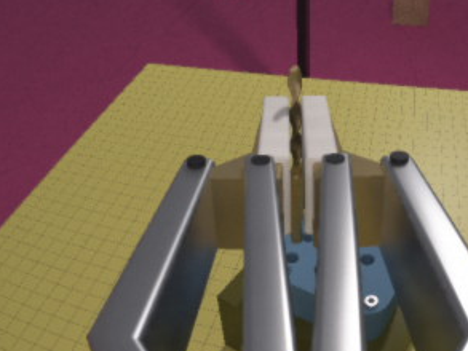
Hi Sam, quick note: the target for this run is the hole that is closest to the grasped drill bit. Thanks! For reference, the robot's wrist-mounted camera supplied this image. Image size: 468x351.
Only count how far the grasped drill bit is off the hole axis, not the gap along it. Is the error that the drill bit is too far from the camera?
Yes

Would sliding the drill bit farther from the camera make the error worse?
Yes

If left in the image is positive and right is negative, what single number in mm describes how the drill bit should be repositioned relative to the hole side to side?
+2 mm

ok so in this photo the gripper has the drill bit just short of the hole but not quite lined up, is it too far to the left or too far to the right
too far to the right

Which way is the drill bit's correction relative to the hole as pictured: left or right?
Left

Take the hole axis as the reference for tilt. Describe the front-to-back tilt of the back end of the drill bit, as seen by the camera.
Leaning away from the camera
